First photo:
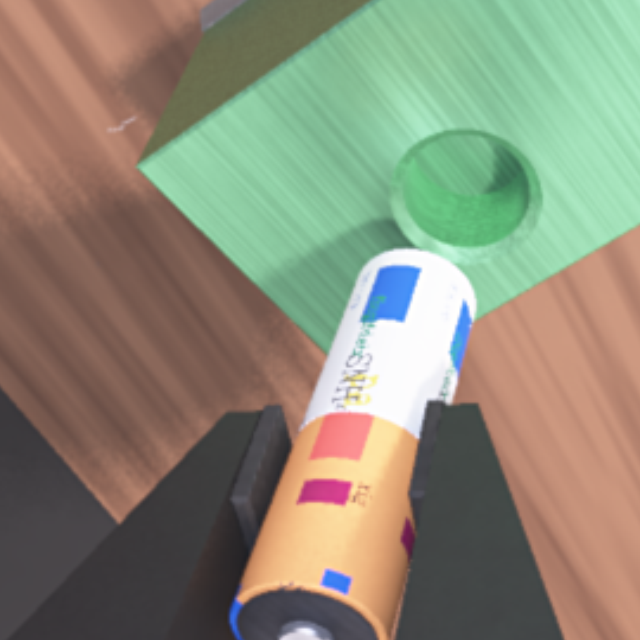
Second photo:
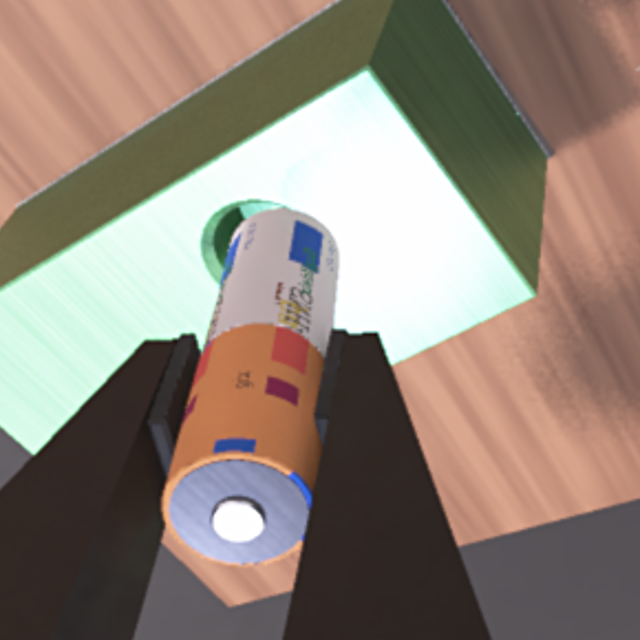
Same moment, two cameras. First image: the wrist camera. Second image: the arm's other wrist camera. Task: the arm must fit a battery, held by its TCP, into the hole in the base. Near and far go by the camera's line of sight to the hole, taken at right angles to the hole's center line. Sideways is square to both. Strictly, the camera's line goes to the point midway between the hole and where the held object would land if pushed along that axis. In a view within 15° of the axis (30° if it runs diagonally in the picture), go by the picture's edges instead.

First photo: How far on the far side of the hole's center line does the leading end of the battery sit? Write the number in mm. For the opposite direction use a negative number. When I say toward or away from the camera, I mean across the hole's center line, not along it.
8.1
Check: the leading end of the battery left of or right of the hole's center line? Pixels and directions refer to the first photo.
left
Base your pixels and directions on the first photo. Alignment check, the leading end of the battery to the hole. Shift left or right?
right
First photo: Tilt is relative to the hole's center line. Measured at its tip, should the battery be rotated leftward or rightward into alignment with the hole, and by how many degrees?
Leftward, 7°
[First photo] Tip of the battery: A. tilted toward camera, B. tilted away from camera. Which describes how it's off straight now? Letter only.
A
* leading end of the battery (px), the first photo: [416, 296]
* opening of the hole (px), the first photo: [466, 199]
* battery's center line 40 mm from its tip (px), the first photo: [335, 551]
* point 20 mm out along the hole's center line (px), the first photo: [460, 288]
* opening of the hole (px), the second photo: [265, 256]
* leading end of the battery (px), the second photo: [286, 255]
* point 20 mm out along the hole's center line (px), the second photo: [228, 341]
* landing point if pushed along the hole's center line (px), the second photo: [302, 214]
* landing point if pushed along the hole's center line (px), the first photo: [421, 250]
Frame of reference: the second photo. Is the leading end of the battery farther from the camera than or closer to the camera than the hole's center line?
closer
